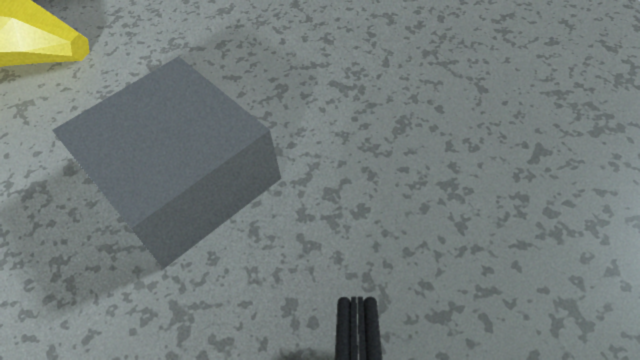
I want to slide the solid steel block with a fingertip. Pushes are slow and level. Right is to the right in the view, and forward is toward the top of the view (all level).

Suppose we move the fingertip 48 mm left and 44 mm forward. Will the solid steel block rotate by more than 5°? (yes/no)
no
